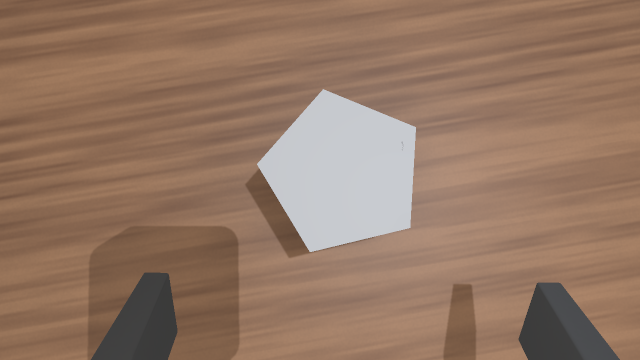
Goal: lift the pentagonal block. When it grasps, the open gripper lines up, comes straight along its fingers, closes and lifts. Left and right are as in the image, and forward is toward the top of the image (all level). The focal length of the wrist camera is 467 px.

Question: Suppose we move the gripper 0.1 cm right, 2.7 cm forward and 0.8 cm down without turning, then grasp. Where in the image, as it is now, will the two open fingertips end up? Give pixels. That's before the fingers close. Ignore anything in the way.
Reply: (188, 190) and (510, 199)

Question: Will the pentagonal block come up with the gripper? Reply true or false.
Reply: false

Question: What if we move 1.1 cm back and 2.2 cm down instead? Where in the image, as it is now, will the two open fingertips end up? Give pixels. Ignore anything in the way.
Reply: (195, 331) and (492, 338)

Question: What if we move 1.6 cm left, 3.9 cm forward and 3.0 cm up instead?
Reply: (41, 104) and (506, 118)

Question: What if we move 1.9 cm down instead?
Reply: (194, 293) and (496, 300)
